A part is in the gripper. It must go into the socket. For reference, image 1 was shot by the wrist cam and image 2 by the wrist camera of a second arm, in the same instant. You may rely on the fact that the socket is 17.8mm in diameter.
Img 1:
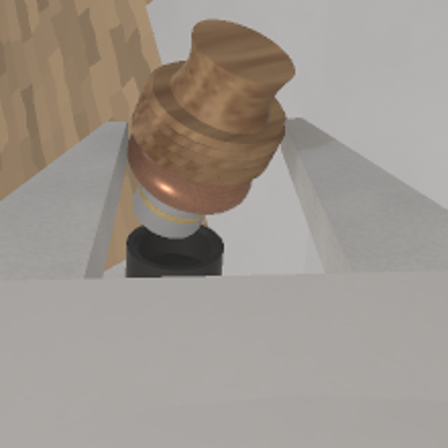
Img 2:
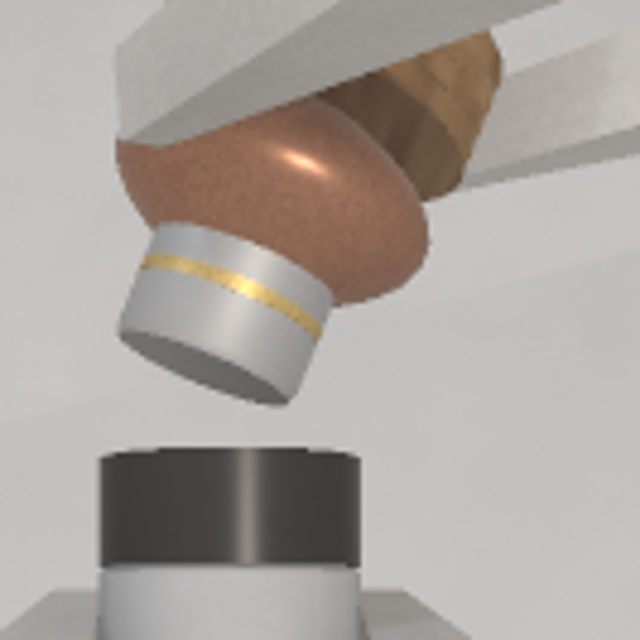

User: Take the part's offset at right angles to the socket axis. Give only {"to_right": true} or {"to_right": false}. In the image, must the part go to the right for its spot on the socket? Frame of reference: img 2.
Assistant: {"to_right": true}
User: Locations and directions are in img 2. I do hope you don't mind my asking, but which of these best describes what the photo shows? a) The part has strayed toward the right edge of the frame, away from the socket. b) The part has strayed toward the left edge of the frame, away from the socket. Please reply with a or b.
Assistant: b
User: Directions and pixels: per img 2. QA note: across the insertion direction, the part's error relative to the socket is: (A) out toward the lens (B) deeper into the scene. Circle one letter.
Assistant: A
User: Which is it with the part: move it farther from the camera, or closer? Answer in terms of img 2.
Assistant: Move it farther from the camera, 1.3 mm.
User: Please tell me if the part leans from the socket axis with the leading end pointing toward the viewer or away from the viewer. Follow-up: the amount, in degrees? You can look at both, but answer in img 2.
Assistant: 2.8° toward
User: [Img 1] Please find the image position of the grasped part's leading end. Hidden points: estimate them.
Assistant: (166, 212)
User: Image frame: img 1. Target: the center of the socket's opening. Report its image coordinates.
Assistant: (175, 243)
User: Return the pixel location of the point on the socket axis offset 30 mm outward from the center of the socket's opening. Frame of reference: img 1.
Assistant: (182, 121)
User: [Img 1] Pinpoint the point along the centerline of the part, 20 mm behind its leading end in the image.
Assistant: (197, 146)
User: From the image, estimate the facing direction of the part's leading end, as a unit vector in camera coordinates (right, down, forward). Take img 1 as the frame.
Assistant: [-0.36, 0.76, 0.53]
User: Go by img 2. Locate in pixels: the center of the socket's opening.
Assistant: (229, 459)
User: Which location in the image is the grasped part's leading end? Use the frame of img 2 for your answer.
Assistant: (203, 369)
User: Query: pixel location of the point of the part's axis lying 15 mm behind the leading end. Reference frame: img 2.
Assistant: (269, 205)
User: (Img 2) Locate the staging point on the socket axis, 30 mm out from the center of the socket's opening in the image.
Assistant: (229, 106)
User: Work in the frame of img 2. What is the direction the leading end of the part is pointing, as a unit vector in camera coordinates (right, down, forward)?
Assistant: [-0.37, 0.93, -0.02]
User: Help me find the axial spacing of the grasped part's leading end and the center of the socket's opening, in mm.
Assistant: 7.5
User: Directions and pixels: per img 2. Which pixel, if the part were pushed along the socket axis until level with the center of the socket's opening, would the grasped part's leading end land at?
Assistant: (203, 458)
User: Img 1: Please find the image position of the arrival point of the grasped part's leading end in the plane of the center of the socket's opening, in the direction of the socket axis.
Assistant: (164, 241)
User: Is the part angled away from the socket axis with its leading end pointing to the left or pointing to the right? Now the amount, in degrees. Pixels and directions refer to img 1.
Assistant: 17.4° left
